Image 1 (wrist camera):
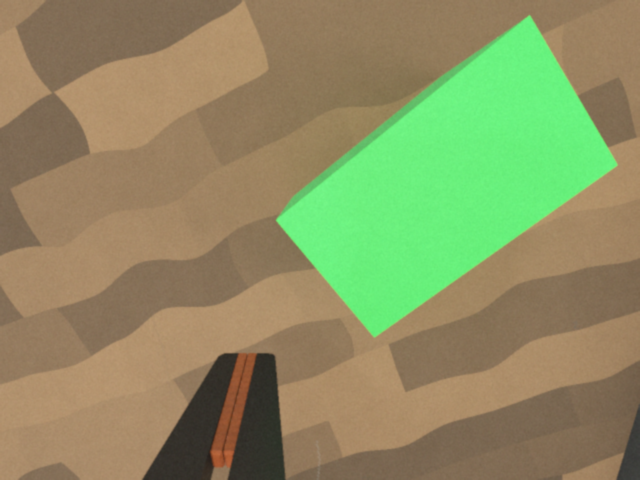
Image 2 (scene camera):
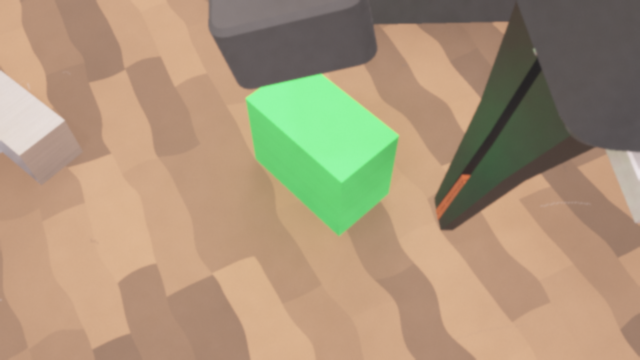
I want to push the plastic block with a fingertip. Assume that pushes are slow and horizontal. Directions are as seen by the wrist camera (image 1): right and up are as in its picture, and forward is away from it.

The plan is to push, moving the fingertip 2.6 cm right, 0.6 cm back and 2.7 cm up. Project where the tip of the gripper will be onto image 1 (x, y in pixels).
(351, 254)

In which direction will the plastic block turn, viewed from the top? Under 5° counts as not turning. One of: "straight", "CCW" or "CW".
straight

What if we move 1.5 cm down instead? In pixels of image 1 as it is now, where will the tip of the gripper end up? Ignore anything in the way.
(248, 416)

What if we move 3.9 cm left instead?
(94, 358)

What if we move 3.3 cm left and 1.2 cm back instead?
(85, 377)

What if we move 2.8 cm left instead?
(138, 358)
